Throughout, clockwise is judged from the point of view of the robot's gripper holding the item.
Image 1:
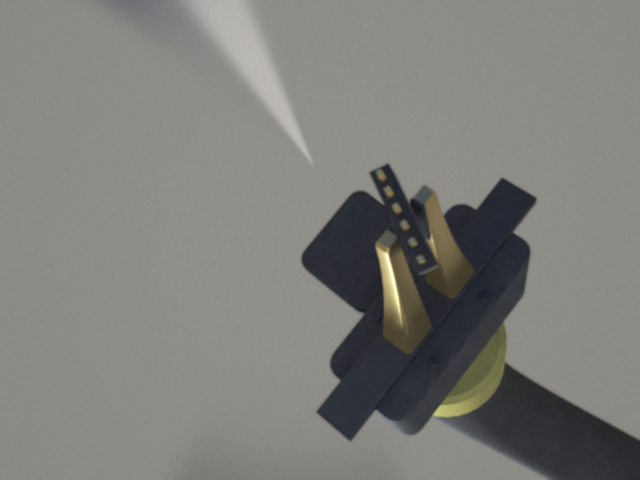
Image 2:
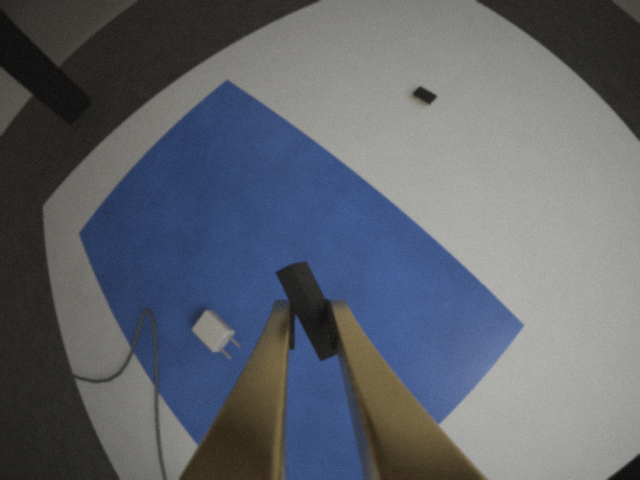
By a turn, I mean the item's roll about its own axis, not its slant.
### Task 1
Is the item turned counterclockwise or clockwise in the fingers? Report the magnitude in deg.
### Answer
28° counterclockwise
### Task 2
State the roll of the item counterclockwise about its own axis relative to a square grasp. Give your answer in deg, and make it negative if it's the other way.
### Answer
28
